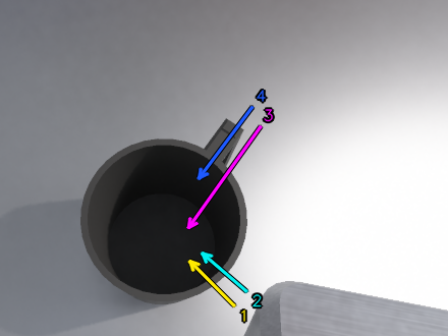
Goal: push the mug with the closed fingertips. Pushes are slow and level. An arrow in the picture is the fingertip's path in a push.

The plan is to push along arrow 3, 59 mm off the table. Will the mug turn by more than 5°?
Yes

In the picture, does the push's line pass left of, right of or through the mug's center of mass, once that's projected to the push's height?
Right of it

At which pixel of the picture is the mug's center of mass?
(167, 228)

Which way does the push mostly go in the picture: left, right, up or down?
down
